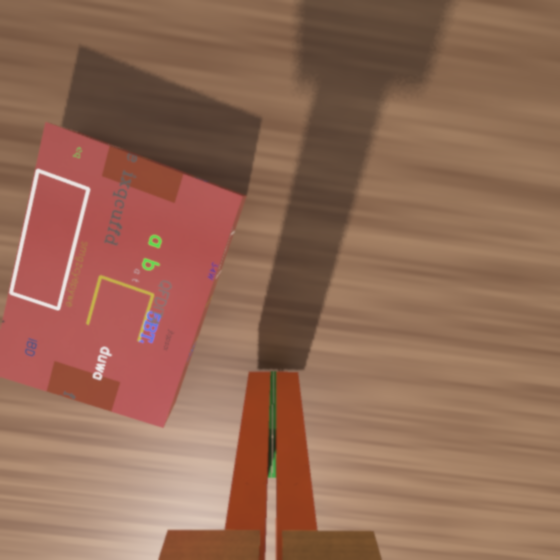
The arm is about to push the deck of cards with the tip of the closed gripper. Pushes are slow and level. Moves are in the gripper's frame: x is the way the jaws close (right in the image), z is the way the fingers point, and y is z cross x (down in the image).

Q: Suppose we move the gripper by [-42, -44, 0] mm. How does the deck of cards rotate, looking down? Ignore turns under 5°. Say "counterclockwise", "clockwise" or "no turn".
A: counterclockwise
